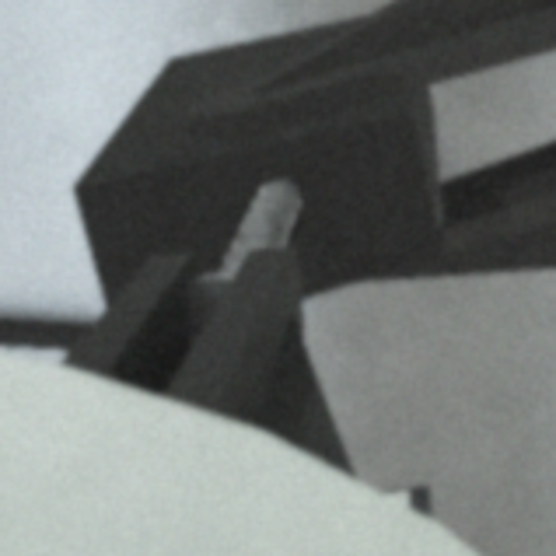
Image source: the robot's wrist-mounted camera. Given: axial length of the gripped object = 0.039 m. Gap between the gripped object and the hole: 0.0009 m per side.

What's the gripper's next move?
Swing the gripped object's tail end 3 degrees right, pivoting on its leading end. Move the gripped object 6.5 mm farther from the camera. Then push it straight in.
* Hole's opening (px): (271, 225)
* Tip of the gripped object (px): (287, 180)
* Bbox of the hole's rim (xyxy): [243, 199, 300, 251]
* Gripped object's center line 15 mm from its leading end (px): (266, 229)
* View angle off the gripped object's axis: 21 degrees
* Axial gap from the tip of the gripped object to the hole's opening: 2.1 mm
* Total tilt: 3 degrees
